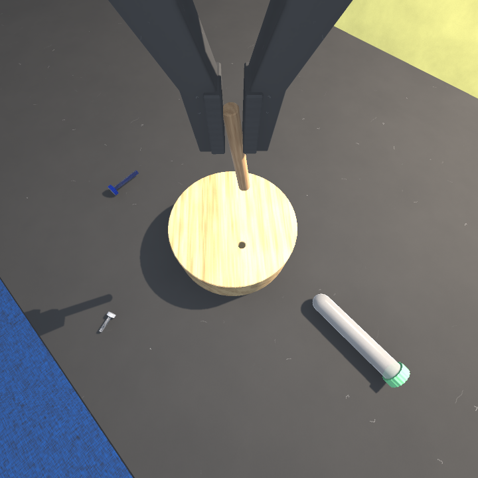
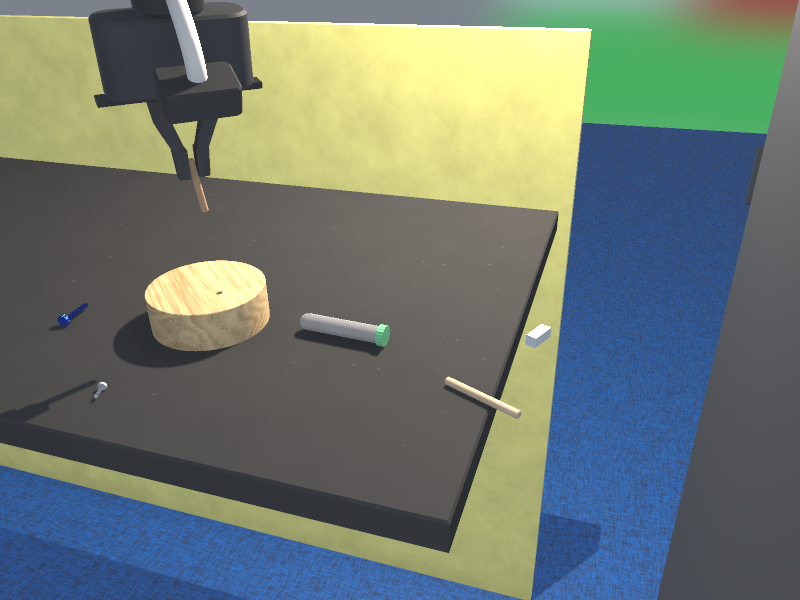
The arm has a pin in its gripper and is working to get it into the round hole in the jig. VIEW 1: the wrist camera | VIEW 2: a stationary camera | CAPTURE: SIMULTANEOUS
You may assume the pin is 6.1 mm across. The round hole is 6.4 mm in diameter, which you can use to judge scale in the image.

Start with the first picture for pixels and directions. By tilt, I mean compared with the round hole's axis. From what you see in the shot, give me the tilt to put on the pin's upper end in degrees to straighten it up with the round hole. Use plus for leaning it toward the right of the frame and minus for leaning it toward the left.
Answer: 7°
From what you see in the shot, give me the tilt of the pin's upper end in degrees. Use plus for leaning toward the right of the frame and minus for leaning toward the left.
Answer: -7°
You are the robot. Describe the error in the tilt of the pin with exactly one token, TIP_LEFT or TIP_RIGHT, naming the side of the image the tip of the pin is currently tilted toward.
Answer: TIP_RIGHT
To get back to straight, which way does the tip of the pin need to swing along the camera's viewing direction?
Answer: Toward the camera
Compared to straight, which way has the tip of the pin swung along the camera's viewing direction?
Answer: Away from the camera
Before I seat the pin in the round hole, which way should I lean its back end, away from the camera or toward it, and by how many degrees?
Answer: Away from the camera, by 5 degrees.
